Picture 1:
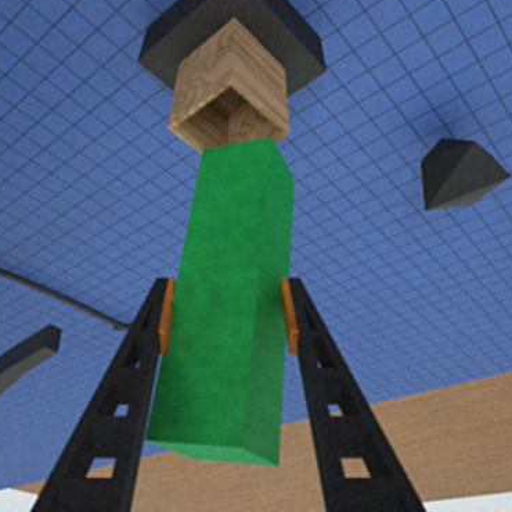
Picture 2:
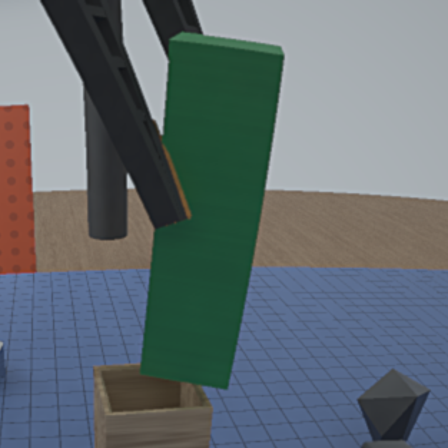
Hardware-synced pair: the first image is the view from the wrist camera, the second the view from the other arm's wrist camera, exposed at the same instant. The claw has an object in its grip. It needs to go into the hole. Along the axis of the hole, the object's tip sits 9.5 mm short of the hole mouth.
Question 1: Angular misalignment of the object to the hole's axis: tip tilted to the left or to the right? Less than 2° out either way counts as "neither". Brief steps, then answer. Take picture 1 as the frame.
Tip at (249, 165)
50 mm back along its center line: (235, 282)
If it were straight, that would be at (249, 273)
The difference has a component of 13.3 px to the left
At about 3.02 px/mm, that's 13.3 / 3.02 = 4.4 mm
Its back end leans asin(4.4 / 50) = 5° that way, so its tip points to the right
Answer: Right
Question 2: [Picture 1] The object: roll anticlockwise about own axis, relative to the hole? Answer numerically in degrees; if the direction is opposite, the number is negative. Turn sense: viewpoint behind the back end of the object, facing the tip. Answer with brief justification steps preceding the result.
Across its tip, its midline runs from (217, 170) to (283, 159)
Matched to the hole, that would run from (224, 177) to (277, 152)
So it's rolled about 20° clockwise
Answer: -20
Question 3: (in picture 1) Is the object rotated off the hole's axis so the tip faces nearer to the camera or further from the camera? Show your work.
Tip at (249, 165)
50 mm back along its center line: (235, 282)
If it were straight, that would be at (249, 273)
The difference has a component of 11.2 px further from the camera
At about 1.65 px/mm, that's 11.2 / 1.65 = 6.8 mm
Its back end leans asin(6.8 / 50) = 8° that way, so its tip points nearer to the camera
Answer: Nearer
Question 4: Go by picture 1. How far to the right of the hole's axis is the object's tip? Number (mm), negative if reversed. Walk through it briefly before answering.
Tip at (249, 165), hole at (228, 130)
Gap along the axis ≈ 9.5 mm
Pushed straight in, it lands at (249, 148)
Its miss has a component of 21.7 px to the right
Scale that way ≈ 2.49 px/mm
Offset = 21.7 / 2.49 = 8.7 mm
Answer: 8.7
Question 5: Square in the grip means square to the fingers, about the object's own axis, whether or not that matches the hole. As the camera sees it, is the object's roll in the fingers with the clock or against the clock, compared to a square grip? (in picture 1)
against the clock
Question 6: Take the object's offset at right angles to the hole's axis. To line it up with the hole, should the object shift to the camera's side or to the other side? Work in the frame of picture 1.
the camera's side
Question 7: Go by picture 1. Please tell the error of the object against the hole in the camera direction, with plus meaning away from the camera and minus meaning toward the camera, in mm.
+9.4 mm
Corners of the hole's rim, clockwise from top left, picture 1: (176, 128), (230, 87), (281, 133), (226, 168)
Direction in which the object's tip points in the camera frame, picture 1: [0.12, -0.80, 0.58]
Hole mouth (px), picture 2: (149, 385)
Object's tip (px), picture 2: (188, 357)
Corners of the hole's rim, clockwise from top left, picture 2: (100, 368), (182, 363), (204, 404), (112, 410)
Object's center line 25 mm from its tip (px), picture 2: (198, 291)
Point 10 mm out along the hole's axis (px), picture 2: (150, 358)
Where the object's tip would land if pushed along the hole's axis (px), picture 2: (187, 383)
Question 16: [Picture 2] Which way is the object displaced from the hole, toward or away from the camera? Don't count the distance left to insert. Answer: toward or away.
away
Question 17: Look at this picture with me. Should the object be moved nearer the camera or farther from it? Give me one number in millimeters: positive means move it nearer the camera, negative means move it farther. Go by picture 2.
+3.0 mm
